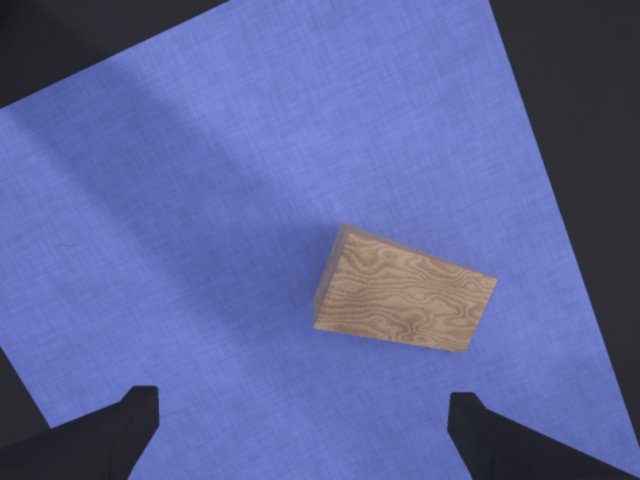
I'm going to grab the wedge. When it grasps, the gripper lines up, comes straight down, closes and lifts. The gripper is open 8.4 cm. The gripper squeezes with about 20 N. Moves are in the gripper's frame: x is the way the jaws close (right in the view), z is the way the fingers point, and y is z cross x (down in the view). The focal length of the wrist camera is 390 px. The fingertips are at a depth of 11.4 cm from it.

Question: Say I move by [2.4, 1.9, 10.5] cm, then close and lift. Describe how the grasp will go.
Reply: It slips out of the fingers as they lift.
